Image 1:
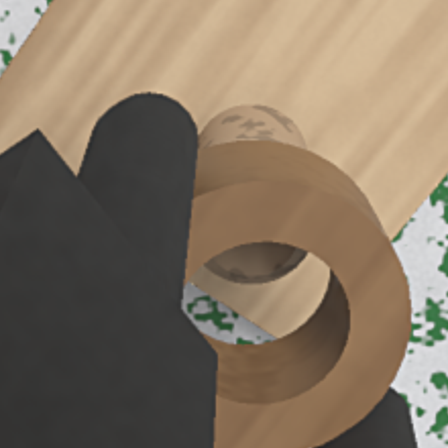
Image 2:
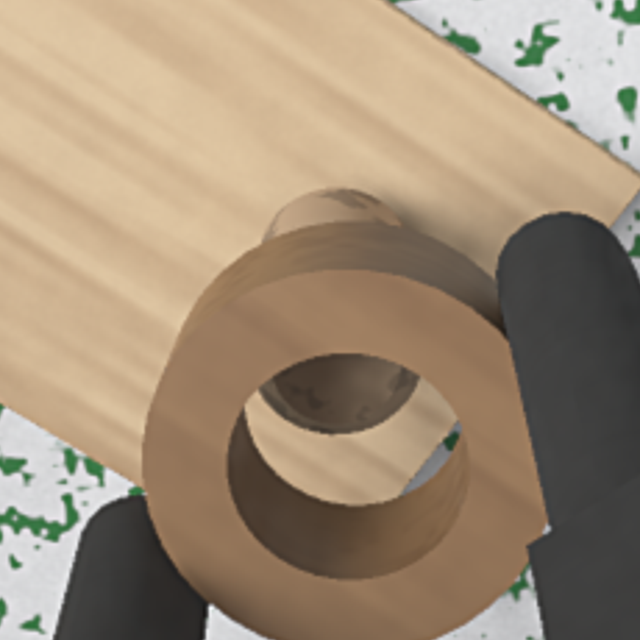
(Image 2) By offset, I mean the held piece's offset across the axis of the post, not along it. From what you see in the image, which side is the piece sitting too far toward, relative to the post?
The right
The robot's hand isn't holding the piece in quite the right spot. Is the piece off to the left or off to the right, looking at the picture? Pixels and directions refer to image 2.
It's off to the right.
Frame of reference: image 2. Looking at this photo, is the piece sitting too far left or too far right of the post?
It's sitting too far right.
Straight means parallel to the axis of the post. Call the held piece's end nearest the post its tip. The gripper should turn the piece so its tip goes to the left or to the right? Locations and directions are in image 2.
So the tip goes to the left.
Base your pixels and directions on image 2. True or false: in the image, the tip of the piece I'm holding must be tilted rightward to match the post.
False
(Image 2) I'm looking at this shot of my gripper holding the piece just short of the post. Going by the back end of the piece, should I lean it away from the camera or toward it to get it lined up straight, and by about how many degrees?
Away from the camera, 5°
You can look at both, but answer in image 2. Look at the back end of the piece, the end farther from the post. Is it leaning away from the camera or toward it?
Toward it
